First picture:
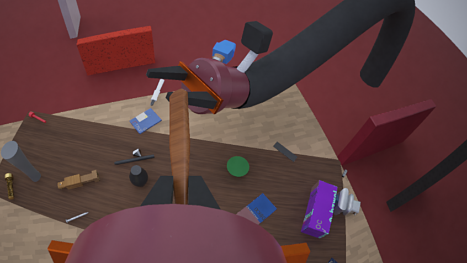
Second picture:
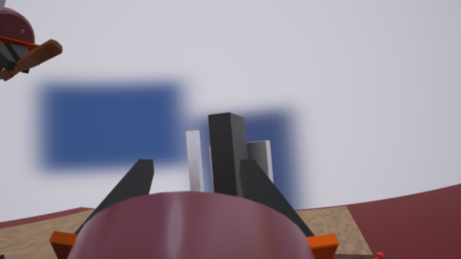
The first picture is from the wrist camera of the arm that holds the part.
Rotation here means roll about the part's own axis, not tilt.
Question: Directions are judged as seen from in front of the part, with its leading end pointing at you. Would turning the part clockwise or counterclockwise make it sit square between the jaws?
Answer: counterclockwise
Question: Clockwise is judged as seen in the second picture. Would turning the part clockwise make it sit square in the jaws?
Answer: no
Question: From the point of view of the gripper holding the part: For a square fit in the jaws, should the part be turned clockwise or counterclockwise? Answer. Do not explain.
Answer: clockwise
